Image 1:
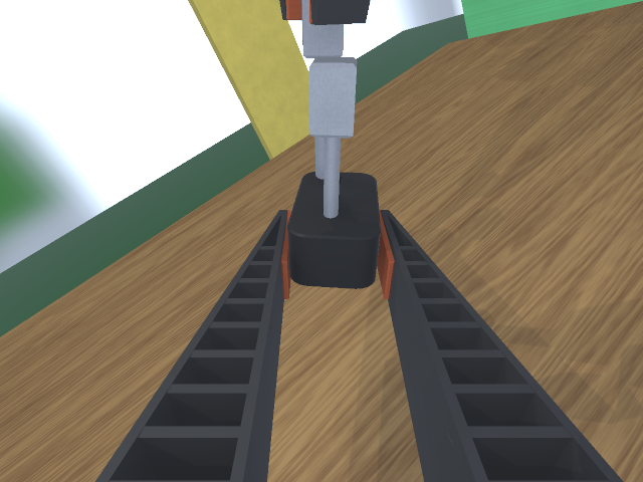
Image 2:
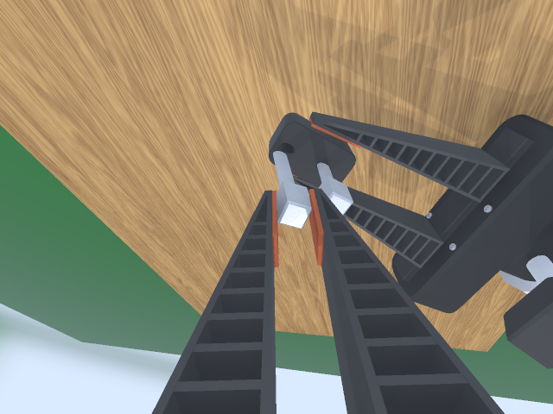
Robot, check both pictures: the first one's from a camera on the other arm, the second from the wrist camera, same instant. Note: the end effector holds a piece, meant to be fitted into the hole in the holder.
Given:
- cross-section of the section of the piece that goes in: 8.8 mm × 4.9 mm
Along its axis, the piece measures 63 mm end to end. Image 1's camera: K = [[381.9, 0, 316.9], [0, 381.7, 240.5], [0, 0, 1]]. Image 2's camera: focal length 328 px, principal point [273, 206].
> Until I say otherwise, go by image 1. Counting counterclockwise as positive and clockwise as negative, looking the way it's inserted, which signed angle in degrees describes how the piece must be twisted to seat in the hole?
-8°
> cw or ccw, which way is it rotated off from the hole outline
ccw
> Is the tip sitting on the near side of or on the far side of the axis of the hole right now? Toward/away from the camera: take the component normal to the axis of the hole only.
far side
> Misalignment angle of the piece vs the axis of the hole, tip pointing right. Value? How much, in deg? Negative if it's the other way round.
0
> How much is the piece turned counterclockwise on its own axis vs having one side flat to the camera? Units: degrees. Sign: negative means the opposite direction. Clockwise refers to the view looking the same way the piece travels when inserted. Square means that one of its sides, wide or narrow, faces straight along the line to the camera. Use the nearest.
+4
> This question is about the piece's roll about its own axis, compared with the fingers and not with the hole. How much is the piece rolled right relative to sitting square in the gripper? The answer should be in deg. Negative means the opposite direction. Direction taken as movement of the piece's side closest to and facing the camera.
-24
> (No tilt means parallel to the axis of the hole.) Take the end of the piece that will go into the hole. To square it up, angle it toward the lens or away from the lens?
Toward the lens
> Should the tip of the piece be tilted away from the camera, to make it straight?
No
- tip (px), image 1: [321, 173]
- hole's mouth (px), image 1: [335, 179]
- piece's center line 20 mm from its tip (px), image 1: [321, 124]
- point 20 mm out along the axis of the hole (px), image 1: [336, 128]
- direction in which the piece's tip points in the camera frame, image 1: [0.00, 0.78, 0.63]
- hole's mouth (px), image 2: [287, 148]
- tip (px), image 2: [279, 155]
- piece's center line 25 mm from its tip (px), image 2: [284, 175]
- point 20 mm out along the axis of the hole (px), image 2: [289, 162]
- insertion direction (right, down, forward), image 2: [0.00, -0.52, 0.85]
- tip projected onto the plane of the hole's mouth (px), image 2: [279, 154]
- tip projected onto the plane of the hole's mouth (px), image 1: [321, 176]
